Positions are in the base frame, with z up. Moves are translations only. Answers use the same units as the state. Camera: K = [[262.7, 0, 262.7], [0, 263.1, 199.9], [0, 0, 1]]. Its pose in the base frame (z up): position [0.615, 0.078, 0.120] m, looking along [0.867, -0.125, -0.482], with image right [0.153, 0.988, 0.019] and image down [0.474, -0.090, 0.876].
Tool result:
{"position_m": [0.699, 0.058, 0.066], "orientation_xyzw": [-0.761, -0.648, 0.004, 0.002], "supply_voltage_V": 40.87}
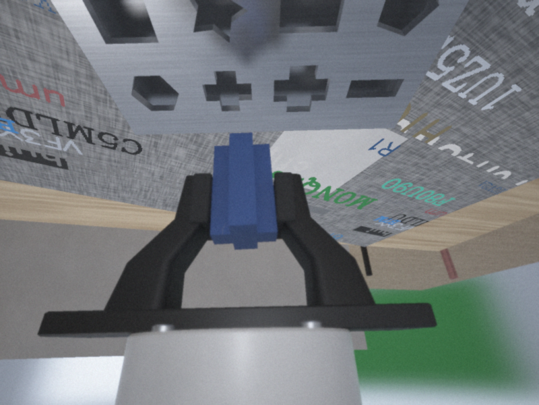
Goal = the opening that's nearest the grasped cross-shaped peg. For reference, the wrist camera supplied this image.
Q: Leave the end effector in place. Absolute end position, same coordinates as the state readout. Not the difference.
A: [0.699, 0.058, 0.066]

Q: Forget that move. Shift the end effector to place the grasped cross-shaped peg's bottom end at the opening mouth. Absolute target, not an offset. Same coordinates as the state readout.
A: [0.699, 0.050, 0.029]
